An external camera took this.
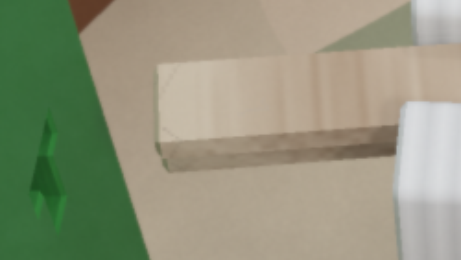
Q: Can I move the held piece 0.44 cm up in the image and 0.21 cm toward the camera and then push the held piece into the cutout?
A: No. That move goes the wrong way. Tilt the held piece's back end 5 degrees down in the image and 9 degrees toward the camera, pivoting on its tip. Roll it 3 degrees clockwise, as seen from its back end. Shift the held piece 0.44 cm down in the image and 0.21 cm toward the camera. Then slide it straight in.
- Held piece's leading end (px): (157, 131)
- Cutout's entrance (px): (51, 183)
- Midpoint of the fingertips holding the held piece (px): (410, 116)
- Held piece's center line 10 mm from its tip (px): (276, 122)
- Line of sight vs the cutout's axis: 74 degrees
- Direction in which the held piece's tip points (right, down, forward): [-0.99, 0.08, -0.12]
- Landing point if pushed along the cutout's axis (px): (58, 130)
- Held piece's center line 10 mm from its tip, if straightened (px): (275, 131)
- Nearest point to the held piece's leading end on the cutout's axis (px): (151, 183)
